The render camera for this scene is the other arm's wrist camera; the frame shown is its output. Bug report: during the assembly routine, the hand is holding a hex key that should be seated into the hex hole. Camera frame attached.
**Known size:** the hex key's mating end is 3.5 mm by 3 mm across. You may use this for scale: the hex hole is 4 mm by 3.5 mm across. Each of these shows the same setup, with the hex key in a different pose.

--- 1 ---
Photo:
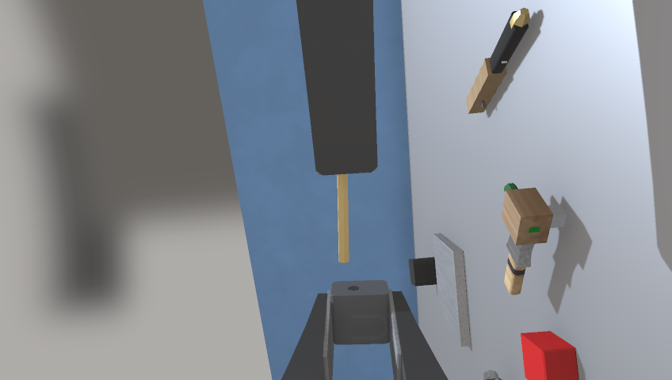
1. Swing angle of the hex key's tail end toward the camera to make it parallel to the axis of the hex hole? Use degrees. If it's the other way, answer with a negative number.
3
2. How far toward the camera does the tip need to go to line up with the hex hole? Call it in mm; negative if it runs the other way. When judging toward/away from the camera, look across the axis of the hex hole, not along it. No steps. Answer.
0.3
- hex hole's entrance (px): x=353, y=288
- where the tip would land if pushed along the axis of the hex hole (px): x=345, y=288

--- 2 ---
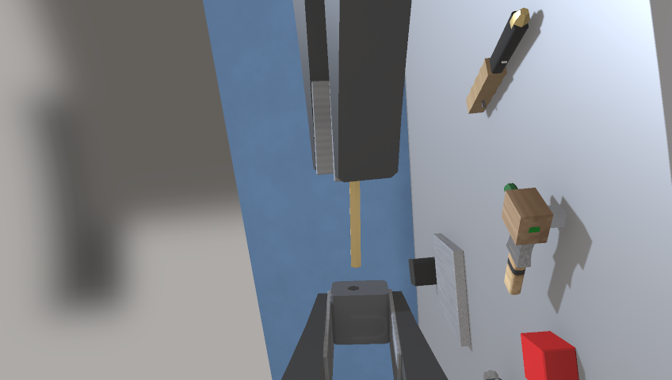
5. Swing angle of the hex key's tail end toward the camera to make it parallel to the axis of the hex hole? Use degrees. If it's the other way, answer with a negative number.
-6
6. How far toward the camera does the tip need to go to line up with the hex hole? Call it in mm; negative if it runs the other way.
0.2
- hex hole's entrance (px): x=353, y=288
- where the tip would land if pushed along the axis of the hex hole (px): x=356, y=287

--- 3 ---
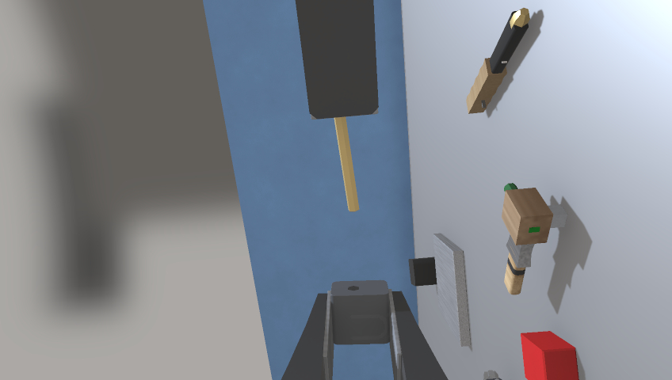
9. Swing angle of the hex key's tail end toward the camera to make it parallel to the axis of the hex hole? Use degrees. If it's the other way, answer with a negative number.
-10
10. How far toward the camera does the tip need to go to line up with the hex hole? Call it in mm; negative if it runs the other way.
-1.0
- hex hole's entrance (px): x=353, y=288
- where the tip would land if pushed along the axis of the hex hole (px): x=357, y=289
